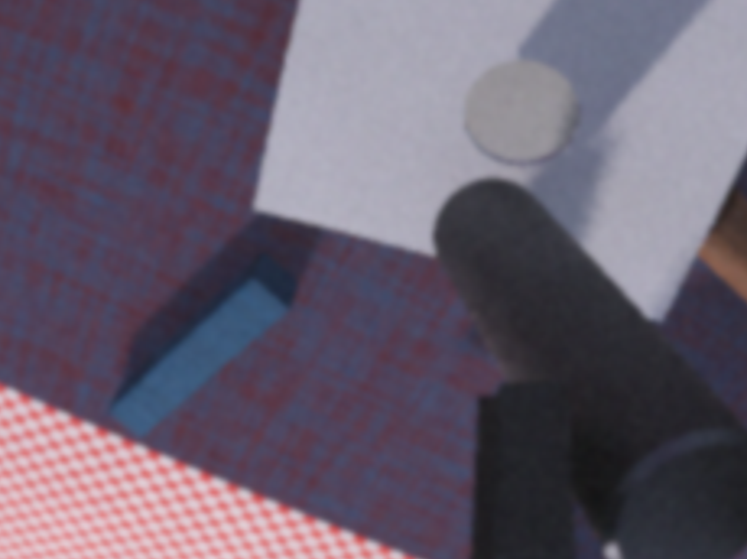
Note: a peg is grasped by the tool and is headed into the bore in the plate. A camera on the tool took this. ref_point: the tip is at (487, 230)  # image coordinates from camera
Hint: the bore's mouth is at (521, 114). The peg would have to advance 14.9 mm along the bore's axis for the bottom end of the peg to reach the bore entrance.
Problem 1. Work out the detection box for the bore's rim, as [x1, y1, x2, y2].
[463, 60, 579, 166]
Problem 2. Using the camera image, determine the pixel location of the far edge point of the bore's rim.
(519, 166)
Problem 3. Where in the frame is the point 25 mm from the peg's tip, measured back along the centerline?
(521, 275)
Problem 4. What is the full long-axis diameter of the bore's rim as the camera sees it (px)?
117
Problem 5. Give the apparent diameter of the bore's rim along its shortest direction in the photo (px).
106
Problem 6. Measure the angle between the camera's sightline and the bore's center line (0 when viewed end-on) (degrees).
21
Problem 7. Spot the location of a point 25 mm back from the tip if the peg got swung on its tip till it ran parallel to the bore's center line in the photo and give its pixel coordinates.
(484, 291)
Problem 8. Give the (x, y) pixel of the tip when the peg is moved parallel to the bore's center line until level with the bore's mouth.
(489, 199)
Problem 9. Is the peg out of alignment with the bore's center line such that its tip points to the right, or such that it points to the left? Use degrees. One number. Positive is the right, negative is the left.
-16
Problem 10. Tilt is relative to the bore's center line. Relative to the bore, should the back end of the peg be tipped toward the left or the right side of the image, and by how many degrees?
Toward the left side, 16 degrees
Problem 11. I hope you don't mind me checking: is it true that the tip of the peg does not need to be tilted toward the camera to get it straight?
No
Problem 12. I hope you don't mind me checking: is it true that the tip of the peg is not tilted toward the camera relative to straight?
Yes
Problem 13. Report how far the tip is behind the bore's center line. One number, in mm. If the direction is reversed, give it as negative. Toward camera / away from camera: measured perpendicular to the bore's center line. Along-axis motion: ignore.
20.7
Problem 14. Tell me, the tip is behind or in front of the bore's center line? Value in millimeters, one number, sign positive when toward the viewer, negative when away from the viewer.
-20.7
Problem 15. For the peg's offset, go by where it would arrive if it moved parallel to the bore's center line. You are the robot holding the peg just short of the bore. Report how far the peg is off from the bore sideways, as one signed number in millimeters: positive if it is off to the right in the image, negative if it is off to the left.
-6.5 mm
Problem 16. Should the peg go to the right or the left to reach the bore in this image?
The right
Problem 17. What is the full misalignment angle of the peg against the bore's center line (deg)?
18
